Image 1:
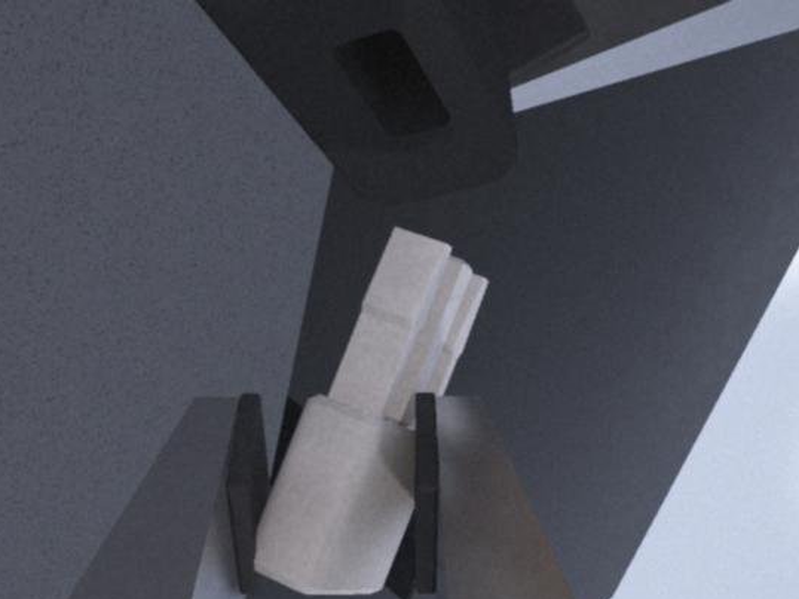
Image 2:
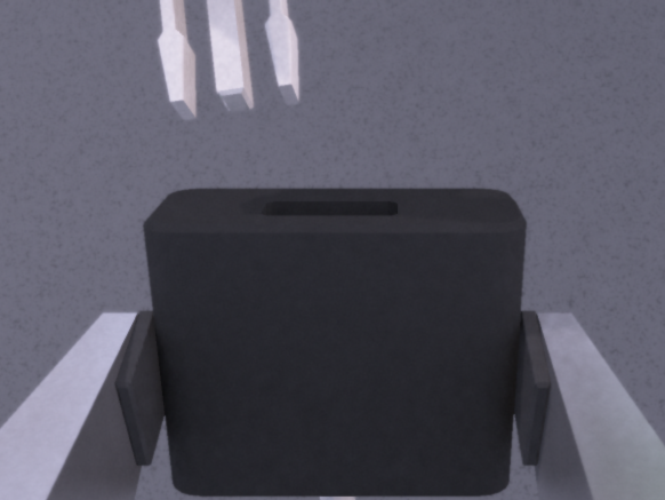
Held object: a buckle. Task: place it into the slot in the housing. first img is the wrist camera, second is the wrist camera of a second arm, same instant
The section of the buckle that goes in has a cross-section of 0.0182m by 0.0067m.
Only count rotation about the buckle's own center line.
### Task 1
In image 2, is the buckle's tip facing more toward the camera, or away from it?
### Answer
toward

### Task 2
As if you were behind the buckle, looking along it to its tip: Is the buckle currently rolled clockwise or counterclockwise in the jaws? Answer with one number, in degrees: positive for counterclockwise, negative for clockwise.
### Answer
22

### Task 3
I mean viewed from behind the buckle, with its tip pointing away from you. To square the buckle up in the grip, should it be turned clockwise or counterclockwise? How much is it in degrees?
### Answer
22 degrees clockwise

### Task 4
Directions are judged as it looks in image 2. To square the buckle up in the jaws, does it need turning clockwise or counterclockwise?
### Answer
counterclockwise

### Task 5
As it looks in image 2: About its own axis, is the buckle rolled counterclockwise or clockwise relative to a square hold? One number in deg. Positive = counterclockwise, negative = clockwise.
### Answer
-22
